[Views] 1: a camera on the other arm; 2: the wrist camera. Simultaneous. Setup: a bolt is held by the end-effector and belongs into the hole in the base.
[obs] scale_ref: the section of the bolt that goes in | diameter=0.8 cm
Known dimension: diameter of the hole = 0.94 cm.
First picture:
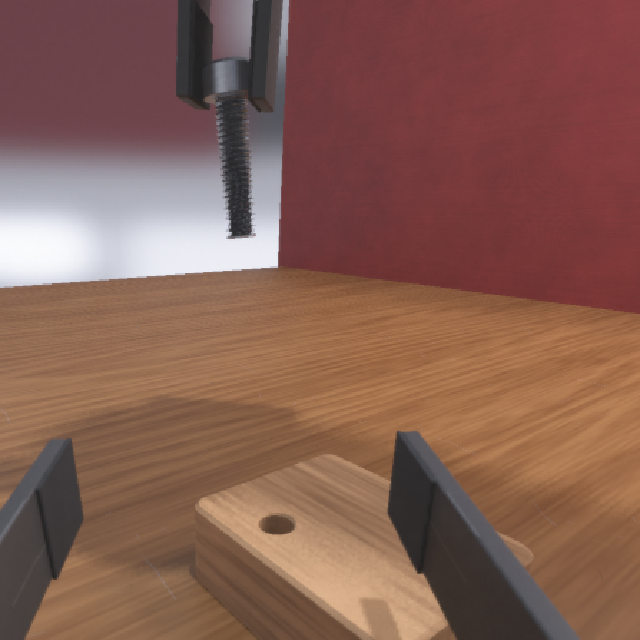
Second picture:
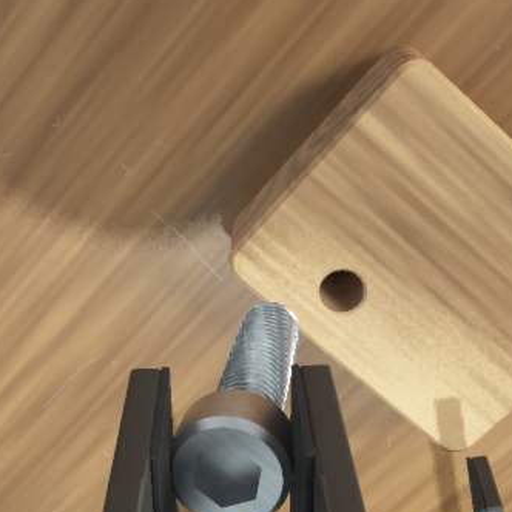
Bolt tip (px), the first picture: (241, 237)
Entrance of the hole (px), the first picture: (276, 523)
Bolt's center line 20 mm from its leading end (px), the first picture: (234, 150)
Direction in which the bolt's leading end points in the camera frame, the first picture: [0.10, 0.94, 0.34]
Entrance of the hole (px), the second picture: (341, 292)
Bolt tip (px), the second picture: (271, 328)
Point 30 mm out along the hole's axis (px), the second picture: (352, 351)
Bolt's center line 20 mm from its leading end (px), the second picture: (251, 395)
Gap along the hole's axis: 69.5 mm
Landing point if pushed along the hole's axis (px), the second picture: (272, 193)
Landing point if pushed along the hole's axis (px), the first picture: (236, 479)

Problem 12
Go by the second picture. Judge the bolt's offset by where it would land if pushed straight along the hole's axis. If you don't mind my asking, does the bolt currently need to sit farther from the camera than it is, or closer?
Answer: farther

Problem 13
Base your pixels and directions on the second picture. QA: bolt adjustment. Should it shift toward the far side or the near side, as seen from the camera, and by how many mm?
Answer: Far side, 22.5 mm

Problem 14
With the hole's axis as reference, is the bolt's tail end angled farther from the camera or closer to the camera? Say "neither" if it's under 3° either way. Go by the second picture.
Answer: neither

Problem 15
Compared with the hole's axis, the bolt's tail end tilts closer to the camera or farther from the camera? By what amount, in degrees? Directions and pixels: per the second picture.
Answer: 1.3° closer

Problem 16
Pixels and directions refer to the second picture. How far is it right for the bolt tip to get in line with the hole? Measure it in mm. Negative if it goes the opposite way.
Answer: 11.9

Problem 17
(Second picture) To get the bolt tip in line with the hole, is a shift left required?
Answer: No

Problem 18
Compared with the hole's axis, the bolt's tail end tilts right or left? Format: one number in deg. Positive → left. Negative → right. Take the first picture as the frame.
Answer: 6.0

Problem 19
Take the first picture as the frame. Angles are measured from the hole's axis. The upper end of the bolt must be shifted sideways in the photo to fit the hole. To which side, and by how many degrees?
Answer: Right, 6.0°
